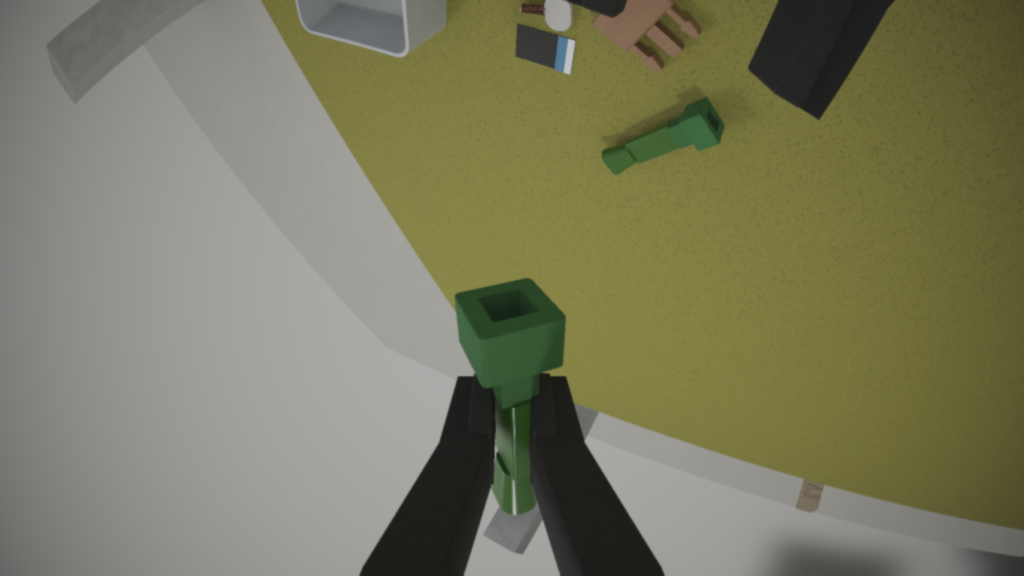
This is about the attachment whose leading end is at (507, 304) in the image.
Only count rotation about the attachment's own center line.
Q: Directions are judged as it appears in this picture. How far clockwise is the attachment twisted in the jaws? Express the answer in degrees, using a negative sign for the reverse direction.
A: -22
